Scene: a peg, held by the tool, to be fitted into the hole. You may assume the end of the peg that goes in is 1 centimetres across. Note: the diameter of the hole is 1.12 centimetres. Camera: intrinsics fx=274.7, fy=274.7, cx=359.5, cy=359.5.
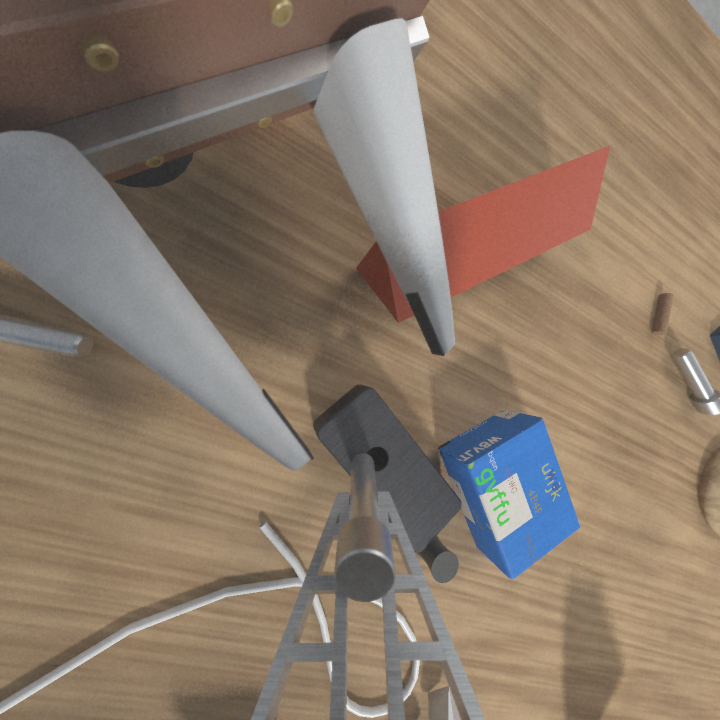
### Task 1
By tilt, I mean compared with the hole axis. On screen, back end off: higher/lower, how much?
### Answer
Lower, 10°
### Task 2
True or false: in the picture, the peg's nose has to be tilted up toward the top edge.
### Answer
False
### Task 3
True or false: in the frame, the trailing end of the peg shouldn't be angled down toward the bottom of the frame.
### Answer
True
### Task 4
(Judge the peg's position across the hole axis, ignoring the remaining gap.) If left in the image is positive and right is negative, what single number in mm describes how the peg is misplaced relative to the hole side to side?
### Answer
+7 mm
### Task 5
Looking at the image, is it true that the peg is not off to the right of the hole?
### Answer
Yes
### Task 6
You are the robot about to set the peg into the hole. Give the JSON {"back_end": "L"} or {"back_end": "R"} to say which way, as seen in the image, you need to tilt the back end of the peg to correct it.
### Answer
{"back_end": "R"}
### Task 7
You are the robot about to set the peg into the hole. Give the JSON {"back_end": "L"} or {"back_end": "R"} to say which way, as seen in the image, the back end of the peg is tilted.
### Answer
{"back_end": "L"}
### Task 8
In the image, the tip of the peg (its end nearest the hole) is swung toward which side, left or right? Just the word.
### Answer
right
